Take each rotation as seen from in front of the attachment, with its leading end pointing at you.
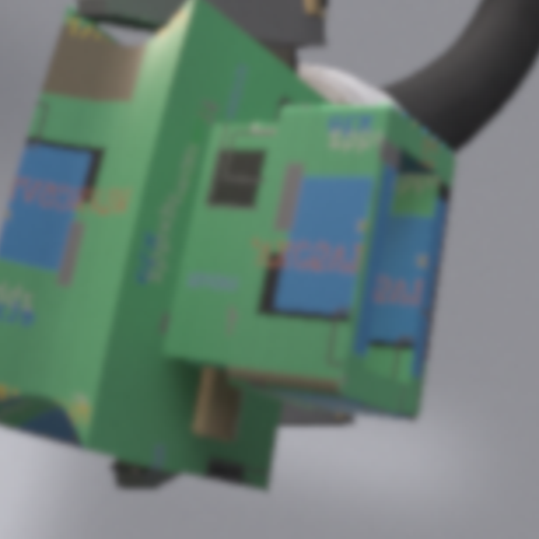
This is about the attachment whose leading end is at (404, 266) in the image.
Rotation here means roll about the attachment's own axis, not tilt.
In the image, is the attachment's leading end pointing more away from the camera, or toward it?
toward
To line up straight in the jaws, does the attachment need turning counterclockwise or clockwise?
counterclockwise
